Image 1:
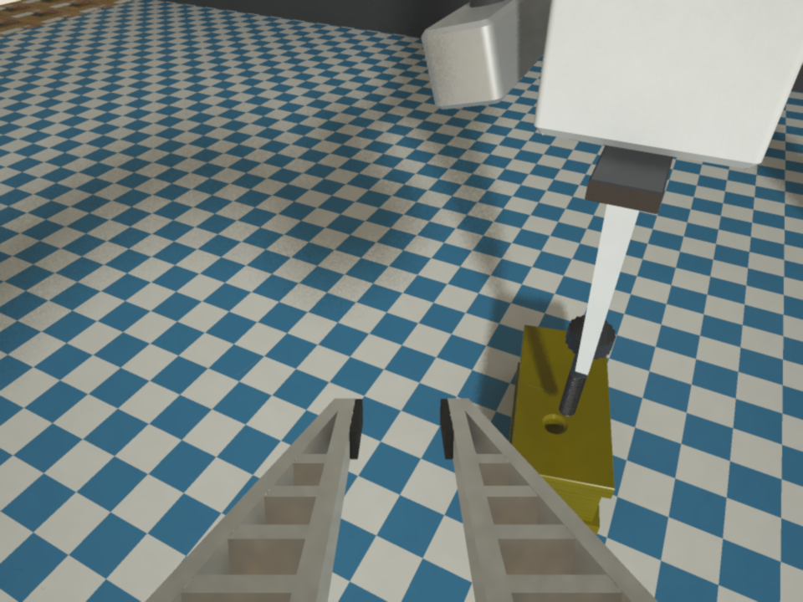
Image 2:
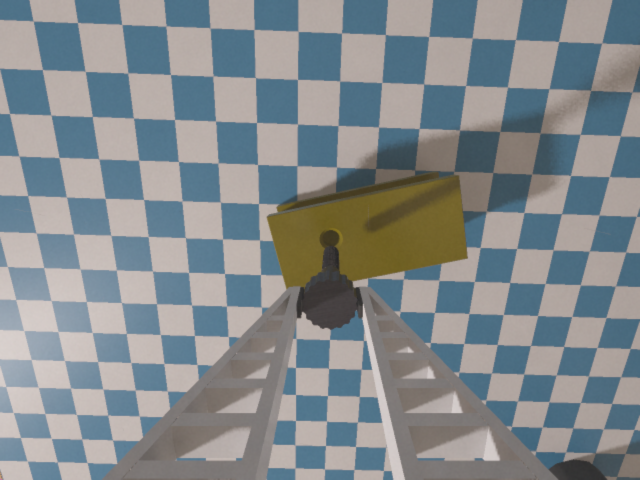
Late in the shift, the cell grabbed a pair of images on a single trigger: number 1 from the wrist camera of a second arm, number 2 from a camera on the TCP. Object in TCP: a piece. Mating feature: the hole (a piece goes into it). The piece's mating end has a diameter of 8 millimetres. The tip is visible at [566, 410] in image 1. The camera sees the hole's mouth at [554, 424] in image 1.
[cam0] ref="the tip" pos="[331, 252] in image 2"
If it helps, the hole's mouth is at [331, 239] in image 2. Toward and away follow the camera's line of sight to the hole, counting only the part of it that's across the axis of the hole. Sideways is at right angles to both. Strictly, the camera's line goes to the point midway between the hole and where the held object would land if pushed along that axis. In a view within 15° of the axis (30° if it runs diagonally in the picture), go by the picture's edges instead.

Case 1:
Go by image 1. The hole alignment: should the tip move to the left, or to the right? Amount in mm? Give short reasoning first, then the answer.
Tip at [566, 410], hole at [554, 424]
Gap along the axis ≈ 12.1 mm
Pushed straight in, it lands at [562, 426]
Its miss has a component of 8.1 px to the right
Scale that way ≈ 2.15 px/mm
Offset = 8.1 / 2.15 = 3.8 mm
So: Left, 3.8 mm
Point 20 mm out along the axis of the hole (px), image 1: [561, 396]
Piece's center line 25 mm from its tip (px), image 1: [578, 374]
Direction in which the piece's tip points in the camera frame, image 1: [-0.02, 0.76, 0.65]
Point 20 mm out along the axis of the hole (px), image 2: [331, 250]
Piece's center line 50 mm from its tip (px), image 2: [329, 302]
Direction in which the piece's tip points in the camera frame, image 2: [0.01, -0.29, 0.96]
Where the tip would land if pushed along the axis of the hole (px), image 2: [331, 245]
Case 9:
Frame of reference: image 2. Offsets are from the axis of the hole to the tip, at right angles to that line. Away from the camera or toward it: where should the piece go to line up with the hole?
Toward it
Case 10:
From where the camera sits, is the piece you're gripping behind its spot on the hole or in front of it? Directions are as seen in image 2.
Behind
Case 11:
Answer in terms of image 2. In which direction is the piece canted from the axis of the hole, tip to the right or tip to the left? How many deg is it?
Right, 1 deg
